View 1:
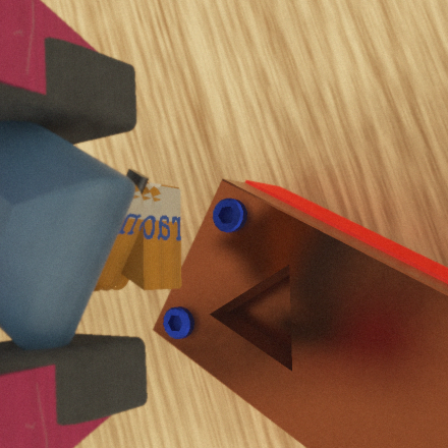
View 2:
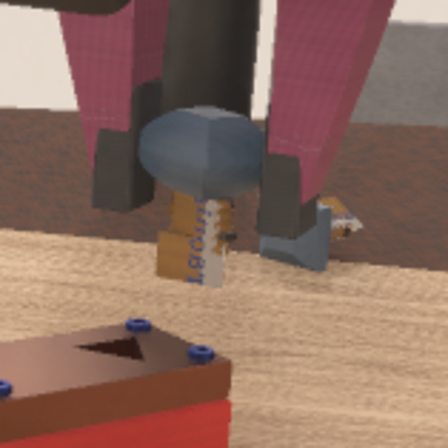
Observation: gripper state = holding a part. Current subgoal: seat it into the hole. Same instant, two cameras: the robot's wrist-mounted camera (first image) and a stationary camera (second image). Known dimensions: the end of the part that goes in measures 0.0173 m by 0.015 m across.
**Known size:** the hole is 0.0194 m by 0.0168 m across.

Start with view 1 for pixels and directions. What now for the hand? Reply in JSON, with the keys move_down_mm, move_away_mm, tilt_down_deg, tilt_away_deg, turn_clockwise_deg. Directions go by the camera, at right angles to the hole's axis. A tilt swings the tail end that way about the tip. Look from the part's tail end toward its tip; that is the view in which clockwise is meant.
{"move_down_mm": 15.1, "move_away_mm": -10.1, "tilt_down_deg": 0, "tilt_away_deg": 0, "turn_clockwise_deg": -1}
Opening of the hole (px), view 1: x=261, y=316
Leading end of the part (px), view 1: x=158, y=239
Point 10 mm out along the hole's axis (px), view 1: x=235, y=320
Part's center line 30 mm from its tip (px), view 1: x=35, y=233
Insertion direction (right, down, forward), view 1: [0.67, 0.00, 0.74]
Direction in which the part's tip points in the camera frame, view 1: [0.67, 0.01, 0.74]
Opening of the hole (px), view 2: x=117, y=348
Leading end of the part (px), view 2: x=196, y=278
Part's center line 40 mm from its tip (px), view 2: x=210, y=115
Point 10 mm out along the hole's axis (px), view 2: x=120, y=308
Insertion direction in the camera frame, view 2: [-0.09, 0.98, 0.20]
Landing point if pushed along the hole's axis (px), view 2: x=190, y=347
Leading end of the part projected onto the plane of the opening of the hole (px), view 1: x=209, y=240
